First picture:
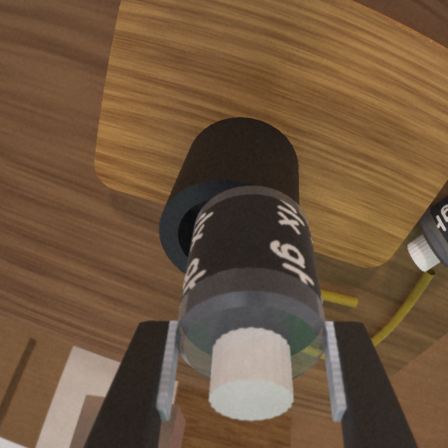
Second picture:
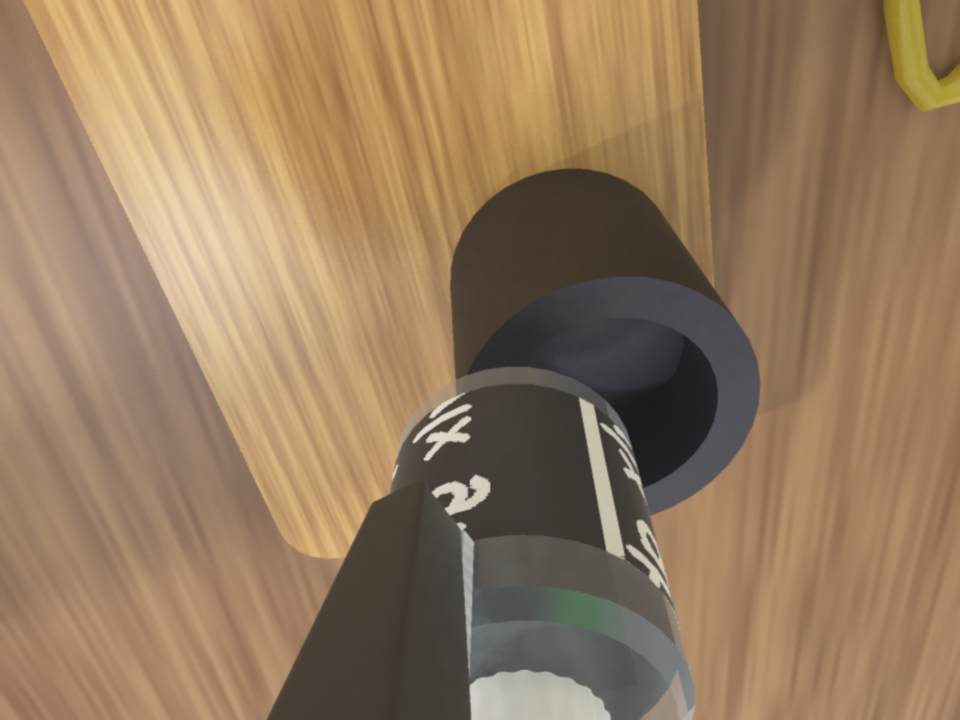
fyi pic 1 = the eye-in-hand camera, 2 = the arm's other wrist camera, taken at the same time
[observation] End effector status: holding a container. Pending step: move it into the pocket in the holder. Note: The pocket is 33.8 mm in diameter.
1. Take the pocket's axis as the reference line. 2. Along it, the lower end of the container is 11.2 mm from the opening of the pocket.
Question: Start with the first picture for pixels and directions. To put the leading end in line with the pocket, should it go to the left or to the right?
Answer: left
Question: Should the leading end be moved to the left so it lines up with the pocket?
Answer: yes
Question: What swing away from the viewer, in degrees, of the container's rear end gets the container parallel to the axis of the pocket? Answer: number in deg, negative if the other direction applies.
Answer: 3
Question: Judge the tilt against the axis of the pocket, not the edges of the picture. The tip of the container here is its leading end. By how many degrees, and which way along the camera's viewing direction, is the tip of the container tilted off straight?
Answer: 3° away from the camera
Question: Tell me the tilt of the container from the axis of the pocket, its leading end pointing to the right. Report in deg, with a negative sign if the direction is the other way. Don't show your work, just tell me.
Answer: -4
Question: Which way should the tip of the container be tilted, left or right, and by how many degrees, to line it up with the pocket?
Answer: Right, 4 degrees
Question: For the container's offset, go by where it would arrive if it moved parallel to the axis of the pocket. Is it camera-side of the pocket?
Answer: Yes.
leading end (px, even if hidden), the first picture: (251, 231)
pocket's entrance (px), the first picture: (228, 240)
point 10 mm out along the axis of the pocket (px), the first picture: (224, 261)
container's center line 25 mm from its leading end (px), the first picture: (251, 294)
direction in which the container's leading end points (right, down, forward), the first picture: [0.01, -0.68, 0.74]
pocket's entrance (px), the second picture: (609, 413)
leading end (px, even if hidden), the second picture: (514, 460)
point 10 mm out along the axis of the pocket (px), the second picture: (623, 454)
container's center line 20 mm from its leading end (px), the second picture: (517, 561)
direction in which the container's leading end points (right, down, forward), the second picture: [0.02, -0.48, 0.87]
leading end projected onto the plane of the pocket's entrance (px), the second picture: (507, 414)
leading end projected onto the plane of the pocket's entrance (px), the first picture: (254, 208)
